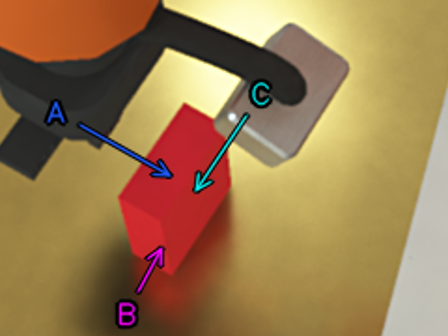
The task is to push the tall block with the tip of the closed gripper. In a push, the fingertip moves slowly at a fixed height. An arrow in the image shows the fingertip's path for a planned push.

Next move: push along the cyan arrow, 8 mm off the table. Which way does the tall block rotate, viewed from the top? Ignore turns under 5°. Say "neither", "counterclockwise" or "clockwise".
neither
